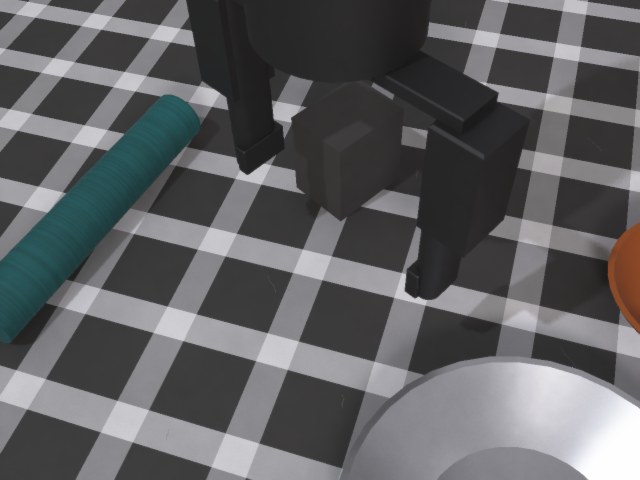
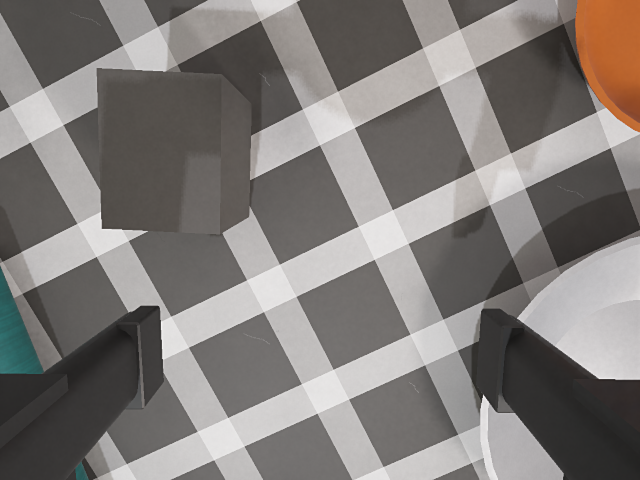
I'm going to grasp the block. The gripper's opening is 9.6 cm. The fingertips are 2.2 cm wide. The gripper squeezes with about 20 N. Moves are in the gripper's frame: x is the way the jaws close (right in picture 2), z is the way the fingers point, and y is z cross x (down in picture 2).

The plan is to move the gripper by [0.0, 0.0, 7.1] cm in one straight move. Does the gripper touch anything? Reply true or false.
true

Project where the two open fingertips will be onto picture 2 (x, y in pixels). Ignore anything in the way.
[218, 284] and [423, 286]
